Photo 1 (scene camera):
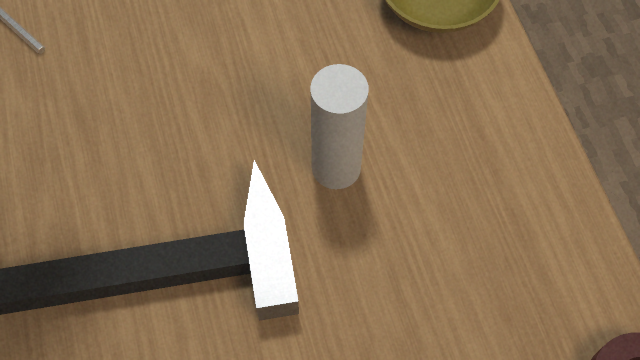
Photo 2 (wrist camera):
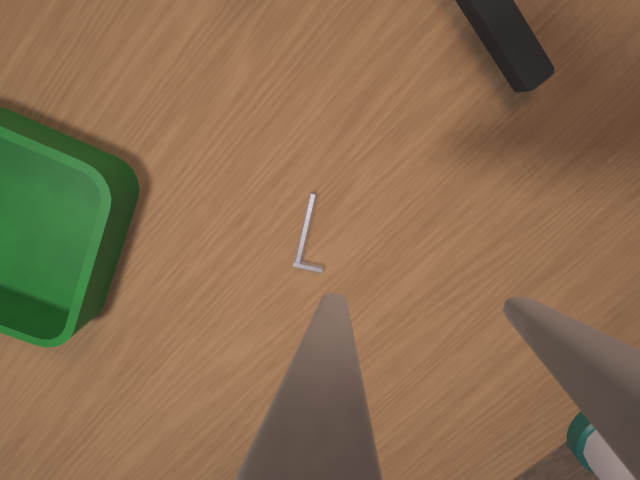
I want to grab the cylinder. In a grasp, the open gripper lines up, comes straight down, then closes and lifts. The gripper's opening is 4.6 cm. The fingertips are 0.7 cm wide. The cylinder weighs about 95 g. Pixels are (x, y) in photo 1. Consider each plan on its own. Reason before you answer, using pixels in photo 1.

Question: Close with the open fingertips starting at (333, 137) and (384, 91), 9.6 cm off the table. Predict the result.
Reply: Way in: clear.
The fingers overlap it by 1.0 cm from their tips.
They meet a corner or a slope.
That's too steep for friction to hold.
Answer: It slips out as the fingers close.

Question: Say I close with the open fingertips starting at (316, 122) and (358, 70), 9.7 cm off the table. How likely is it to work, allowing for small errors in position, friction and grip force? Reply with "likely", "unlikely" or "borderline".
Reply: Way in: clear.
The fingers overlap it by 0.9 cm from their tips.
Width at the pads: 3.5 cm
Once gripped, the pads press on it head-on.
Weight: about 95 g
Center of mass: (337, 131), 0.1 cm horizontally from the middle of where it's gripped
The pads can hold that.
Answer: likely
